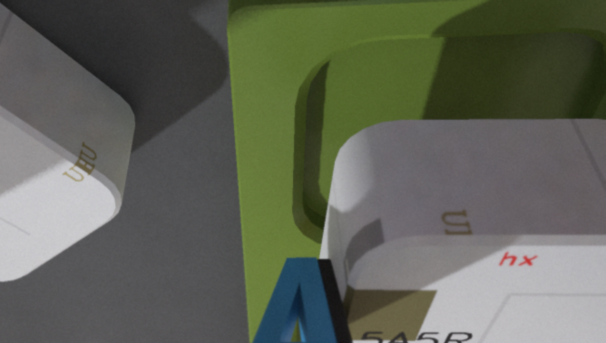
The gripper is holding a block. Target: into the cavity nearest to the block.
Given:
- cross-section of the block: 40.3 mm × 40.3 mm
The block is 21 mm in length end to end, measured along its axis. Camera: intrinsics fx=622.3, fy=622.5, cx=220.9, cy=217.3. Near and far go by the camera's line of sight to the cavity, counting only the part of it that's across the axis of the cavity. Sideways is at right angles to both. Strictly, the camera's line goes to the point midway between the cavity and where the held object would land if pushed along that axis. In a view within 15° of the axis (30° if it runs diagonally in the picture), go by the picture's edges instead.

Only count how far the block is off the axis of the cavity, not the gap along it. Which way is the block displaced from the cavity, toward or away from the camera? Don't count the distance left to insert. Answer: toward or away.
toward
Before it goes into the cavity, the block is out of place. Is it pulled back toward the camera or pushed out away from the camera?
Pulled back
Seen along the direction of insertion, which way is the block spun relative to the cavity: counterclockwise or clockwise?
It's spun clockwise.
